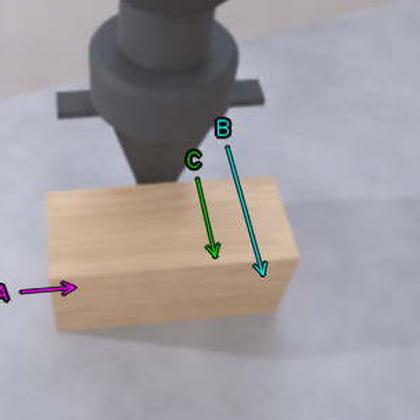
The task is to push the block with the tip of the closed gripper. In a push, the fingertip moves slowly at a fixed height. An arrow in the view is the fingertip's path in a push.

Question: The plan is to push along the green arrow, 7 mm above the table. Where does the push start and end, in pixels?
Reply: From (197, 178) to (215, 256)

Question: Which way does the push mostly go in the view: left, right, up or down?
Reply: down

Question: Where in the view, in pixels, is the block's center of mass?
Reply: (164, 254)

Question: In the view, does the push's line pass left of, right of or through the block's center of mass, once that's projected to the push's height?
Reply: Right of it

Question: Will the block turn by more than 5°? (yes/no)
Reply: yes
